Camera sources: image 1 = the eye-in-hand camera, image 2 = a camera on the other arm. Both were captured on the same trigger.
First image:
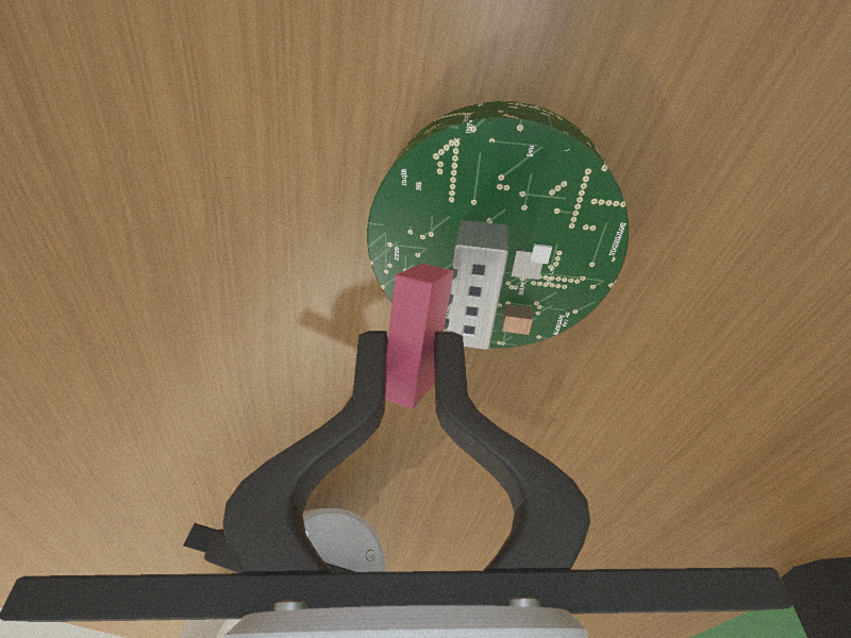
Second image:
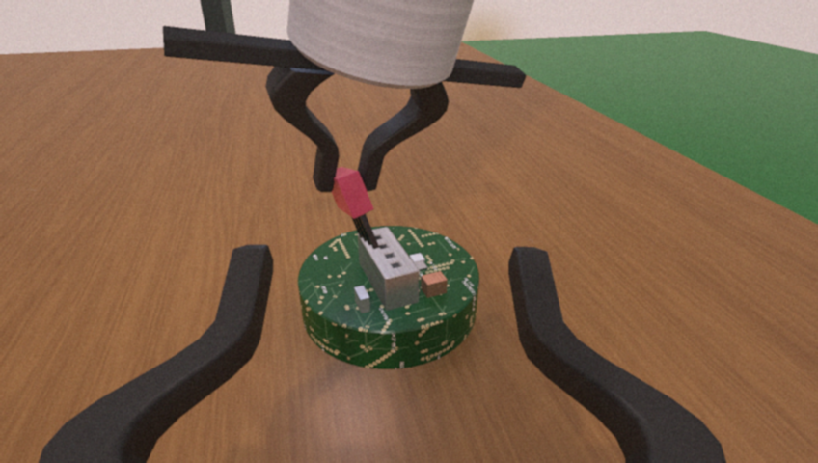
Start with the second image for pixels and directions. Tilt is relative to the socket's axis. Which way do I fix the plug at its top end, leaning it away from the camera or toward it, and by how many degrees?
Toward the camera, 15°
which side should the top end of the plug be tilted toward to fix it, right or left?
right
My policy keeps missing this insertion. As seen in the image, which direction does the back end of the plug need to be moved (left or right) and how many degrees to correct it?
Right, 20 degrees
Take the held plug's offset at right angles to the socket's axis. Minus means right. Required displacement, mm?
-7.5 mm
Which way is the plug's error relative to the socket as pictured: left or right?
Left
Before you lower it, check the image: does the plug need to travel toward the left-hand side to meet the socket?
No
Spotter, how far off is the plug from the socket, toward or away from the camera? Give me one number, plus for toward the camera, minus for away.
+2.1 mm
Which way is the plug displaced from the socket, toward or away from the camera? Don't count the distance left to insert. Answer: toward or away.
toward
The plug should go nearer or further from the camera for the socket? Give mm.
Further, 2.1 mm.
